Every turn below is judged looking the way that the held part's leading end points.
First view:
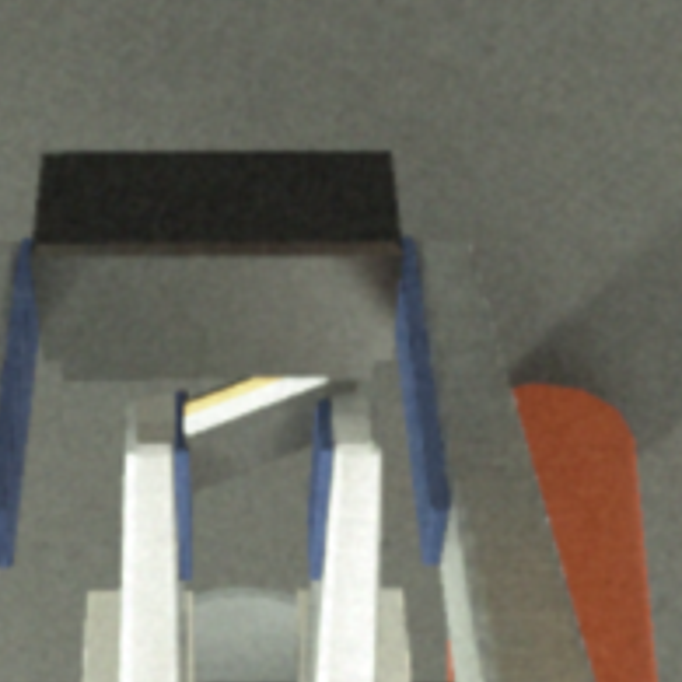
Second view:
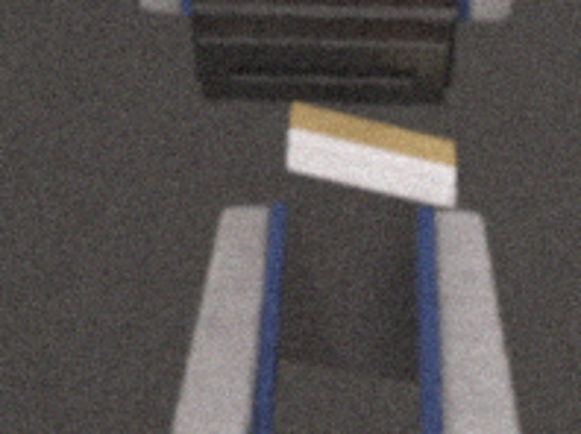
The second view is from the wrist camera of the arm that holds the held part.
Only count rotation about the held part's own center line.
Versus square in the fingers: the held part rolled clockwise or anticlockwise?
Clockwise
